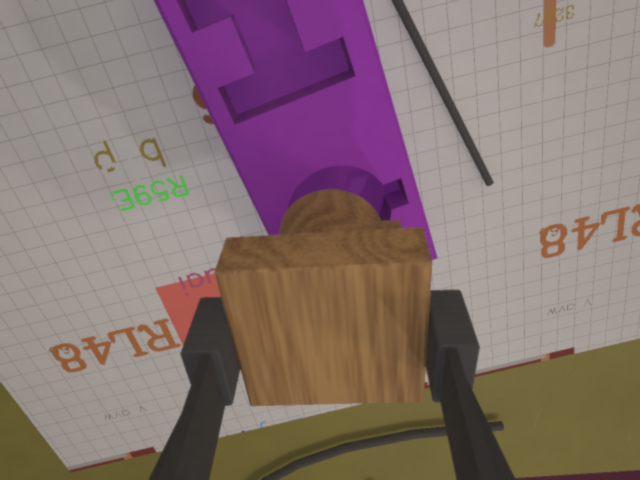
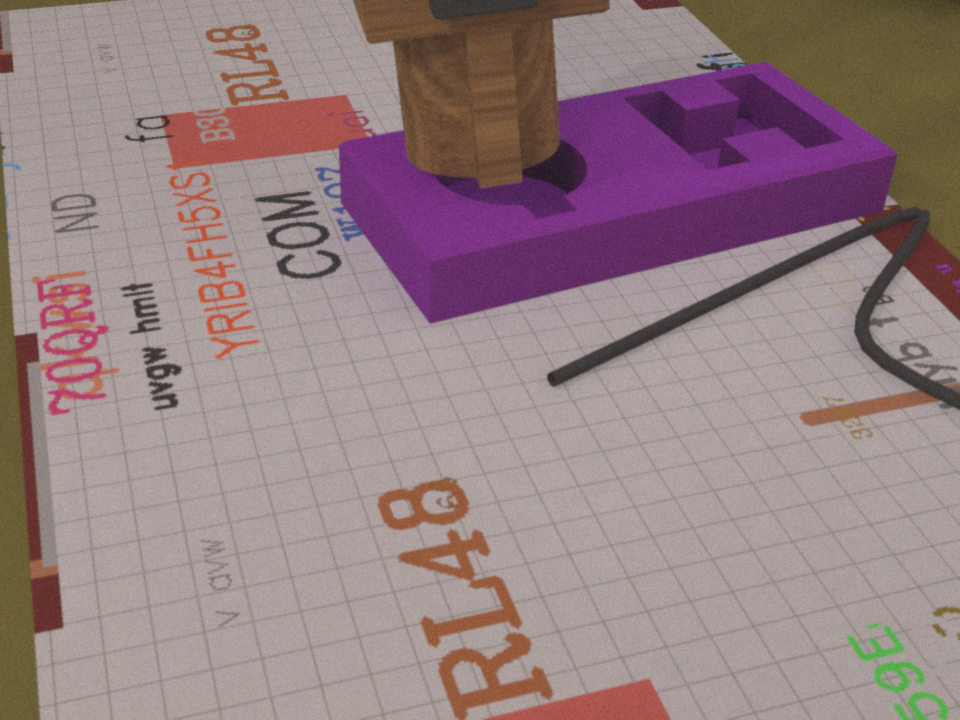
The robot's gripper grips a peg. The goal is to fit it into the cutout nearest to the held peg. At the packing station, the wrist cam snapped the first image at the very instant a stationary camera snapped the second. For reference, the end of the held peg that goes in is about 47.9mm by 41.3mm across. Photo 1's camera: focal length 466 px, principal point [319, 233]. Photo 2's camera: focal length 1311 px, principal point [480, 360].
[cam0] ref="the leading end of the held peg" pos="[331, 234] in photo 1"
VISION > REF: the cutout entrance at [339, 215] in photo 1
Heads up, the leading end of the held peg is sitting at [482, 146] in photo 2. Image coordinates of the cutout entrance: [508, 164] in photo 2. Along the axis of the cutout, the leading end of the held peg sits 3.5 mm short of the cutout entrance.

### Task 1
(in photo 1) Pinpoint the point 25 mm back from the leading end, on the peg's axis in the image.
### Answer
[330, 274]

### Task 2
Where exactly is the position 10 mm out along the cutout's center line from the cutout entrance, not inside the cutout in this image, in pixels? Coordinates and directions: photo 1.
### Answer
[342, 226]

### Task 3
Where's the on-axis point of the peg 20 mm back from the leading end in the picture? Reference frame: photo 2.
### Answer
[476, 74]

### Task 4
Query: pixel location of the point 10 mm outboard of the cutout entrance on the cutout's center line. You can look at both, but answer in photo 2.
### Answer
[510, 130]

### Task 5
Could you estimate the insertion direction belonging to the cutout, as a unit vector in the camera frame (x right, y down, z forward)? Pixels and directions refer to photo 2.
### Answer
[-0.03, 0.79, 0.61]

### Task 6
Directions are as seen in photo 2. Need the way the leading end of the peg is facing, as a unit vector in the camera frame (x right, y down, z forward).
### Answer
[0.08, 0.85, 0.51]

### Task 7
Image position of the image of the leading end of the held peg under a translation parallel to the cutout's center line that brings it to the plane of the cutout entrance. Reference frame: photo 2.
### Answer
[482, 158]

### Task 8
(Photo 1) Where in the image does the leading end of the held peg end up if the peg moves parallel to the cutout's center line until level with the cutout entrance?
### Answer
[330, 230]

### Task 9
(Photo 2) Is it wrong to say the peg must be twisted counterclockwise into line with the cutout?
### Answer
No

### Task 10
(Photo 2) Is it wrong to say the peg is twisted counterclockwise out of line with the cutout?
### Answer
Yes

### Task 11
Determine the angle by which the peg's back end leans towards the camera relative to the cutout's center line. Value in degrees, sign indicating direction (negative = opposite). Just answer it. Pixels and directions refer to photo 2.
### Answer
-6

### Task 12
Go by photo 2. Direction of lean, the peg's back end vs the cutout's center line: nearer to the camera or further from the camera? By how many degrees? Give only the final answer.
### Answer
further, 6°

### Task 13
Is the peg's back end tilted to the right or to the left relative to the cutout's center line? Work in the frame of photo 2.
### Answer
left

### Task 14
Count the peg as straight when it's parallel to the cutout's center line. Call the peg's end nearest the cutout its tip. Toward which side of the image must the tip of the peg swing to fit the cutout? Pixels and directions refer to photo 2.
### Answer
Left

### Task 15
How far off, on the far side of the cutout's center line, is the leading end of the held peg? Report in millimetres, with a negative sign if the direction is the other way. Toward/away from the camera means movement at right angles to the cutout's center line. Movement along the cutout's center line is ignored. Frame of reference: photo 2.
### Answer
2.8
